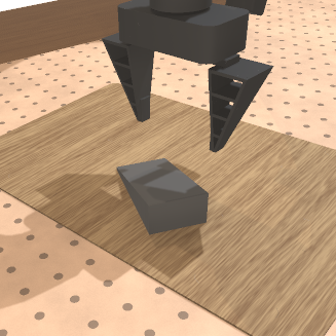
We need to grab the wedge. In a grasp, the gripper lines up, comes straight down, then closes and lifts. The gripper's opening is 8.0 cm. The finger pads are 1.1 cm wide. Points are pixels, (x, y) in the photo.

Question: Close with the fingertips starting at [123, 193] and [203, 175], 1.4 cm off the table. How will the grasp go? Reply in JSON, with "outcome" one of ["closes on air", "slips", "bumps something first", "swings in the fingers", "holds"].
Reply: {"outcome": "holds"}
